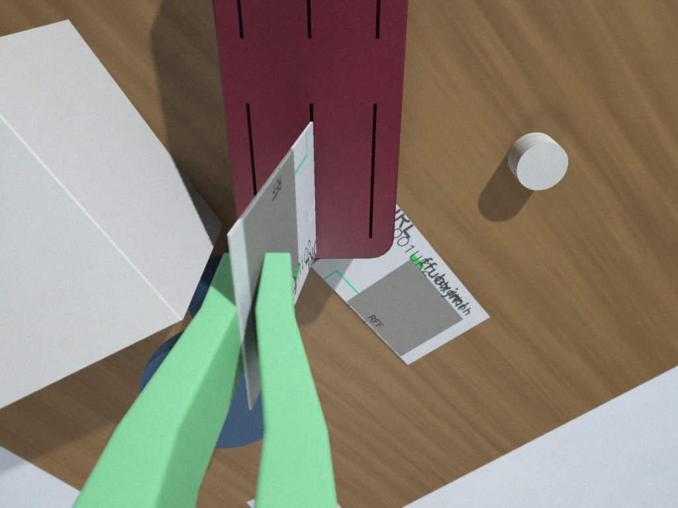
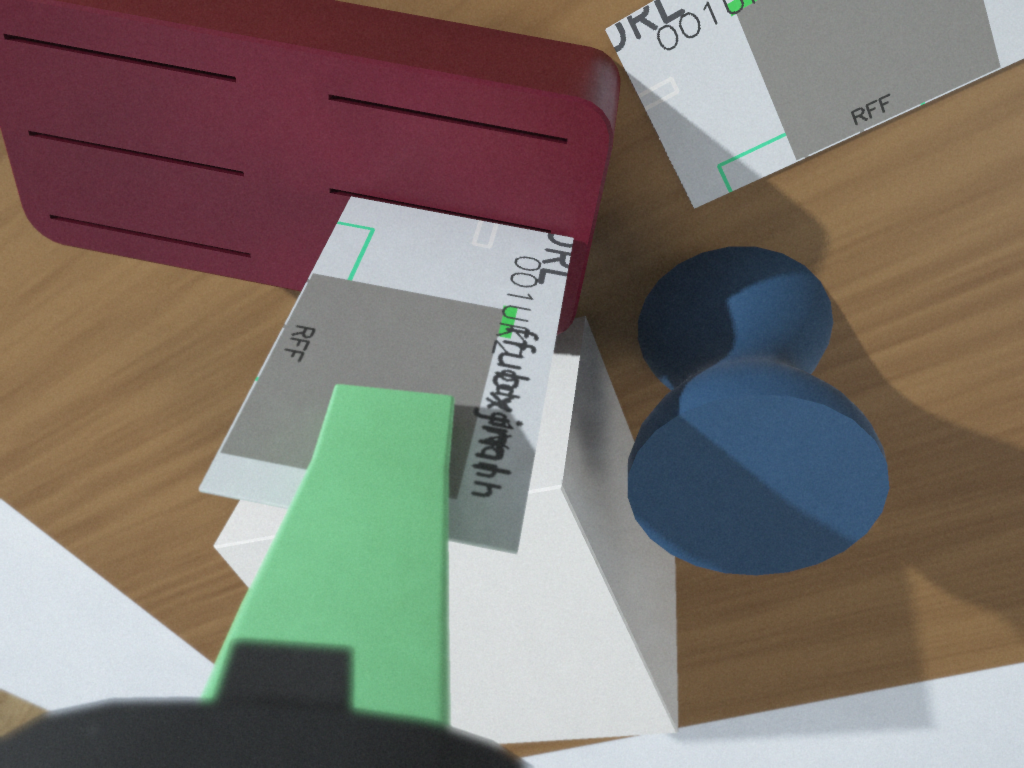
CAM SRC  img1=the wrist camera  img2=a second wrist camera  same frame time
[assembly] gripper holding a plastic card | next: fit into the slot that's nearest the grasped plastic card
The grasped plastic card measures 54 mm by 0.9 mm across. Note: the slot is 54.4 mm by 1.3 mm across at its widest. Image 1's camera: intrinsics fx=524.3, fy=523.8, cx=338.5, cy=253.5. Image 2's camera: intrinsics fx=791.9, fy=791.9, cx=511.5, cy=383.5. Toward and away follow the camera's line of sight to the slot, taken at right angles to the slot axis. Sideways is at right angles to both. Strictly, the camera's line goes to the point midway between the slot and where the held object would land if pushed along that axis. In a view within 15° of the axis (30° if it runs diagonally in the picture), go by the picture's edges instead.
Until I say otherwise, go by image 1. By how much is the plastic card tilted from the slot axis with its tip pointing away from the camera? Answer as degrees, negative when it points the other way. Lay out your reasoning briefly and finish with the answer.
Tip at (313, 191)
50 mm back along its center line: (279, 257)
If it were straight, that would be at (306, 257)
The difference has a component of 4.1 px farther from the camera
At about 2.84 px/mm, that's 4.1 / 2.84 = 1.4 mm
Its back end leans asin(1.4 / 50) = 2° that way, so its tip points closer to the camera
=> -2
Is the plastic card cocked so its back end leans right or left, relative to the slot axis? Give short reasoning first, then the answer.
Tip at (313, 191)
50 mm back along its center line: (279, 257)
If it were straight, that would be at (306, 257)
The difference has a component of 27.3 px left
At about 3.33 px/mm, that's 27.3 / 3.33 = 8.2 mm
Its back end leans asin(8.2 / 50) = 9° that way, so its tip points right
=> left
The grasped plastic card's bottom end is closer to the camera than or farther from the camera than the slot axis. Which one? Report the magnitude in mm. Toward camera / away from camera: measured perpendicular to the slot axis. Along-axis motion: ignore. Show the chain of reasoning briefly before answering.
Image 1: tip at (313, 191), slot at (313, 175)
Image 2: tip at (461, 218), slot at (439, 211)
Let g be the gap along the axis, d the offset away from image 1's camera, and s the offset to the right in image 1
s ≈ 0.9 mm
In image 1 it looks 5.8 mm out along the axis: 0.37 g + 0.93 d - 0.01 s = 5.8
In image 2 it looks -1.1 mm out along the axis: 0.48 g - 0.19 d - 0.86 s = -1.1
Solving: g = 1.5 mm, d = 5.6 mm
=> farther, 5.6 mm
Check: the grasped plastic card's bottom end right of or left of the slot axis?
right
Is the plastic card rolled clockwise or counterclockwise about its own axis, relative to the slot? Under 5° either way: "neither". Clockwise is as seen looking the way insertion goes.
neither
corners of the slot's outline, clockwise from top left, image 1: (309, 106), (313, 106), (316, 236), (313, 236)
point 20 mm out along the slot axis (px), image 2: (419, 250)
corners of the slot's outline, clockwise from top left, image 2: (333, 188), (546, 229), (546, 234), (333, 193)
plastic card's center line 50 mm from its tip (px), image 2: (410, 367)
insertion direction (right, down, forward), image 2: [0.15, -0.60, 0.78]
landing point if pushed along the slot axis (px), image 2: (463, 215)
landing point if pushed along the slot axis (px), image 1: (313, 189)
